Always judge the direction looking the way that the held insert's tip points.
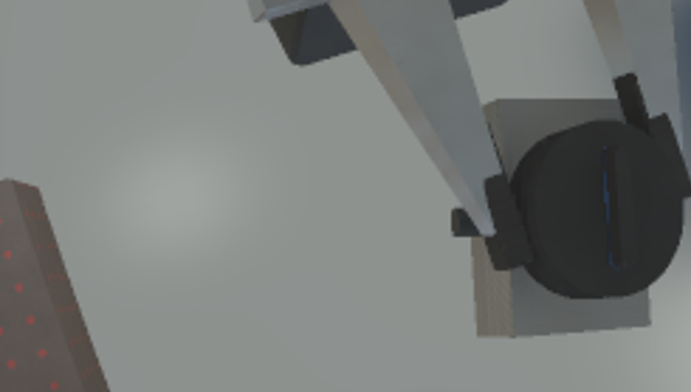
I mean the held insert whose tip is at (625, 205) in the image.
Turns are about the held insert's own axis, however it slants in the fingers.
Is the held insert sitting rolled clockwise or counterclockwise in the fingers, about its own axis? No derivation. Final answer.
counterclockwise
